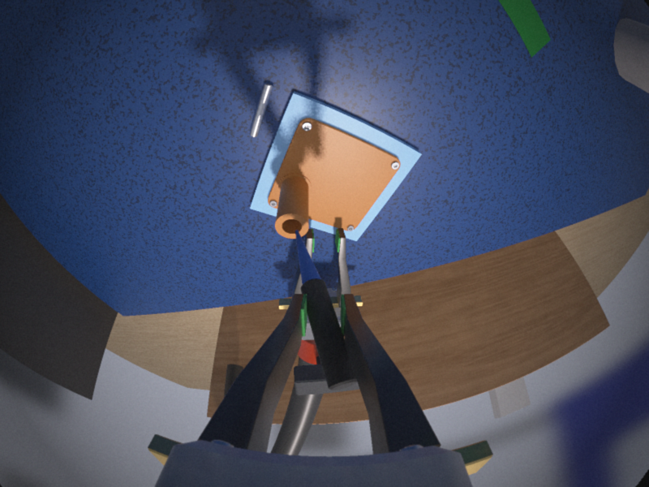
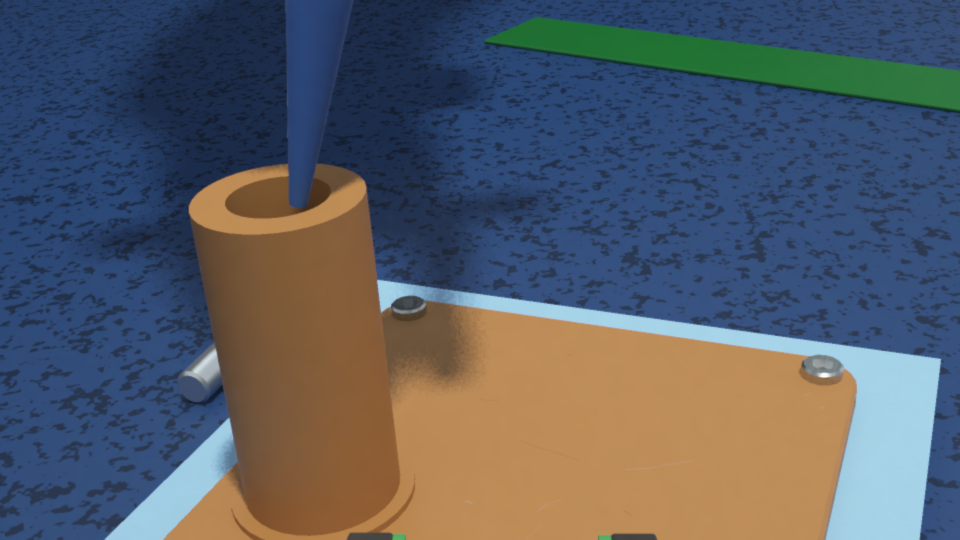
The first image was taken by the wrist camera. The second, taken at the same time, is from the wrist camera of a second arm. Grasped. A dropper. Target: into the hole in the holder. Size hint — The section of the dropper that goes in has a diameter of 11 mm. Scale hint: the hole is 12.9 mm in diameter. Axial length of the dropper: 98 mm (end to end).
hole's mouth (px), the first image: x=291, y=226
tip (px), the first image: x=296, y=231
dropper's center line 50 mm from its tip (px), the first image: x=316, y=296
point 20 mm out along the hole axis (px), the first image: x=290, y=250
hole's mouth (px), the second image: x=278, y=196
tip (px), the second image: x=298, y=204
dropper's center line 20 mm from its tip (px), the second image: x=314, y=41
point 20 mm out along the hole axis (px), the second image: x=253, y=35
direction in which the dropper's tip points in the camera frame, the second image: [-0.16, 0.88, 0.45]
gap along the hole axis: 0 mm
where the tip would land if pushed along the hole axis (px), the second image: x=298, y=207
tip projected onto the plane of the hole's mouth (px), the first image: x=296, y=230

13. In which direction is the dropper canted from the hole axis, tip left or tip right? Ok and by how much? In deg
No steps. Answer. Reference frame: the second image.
left, 13°

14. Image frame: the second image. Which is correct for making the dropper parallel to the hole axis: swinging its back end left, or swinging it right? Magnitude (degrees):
left, 13°

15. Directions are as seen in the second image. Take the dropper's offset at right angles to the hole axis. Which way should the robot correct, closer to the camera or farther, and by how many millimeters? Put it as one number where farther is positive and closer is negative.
+4 mm

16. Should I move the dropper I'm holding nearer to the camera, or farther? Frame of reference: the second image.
I should move it farther.
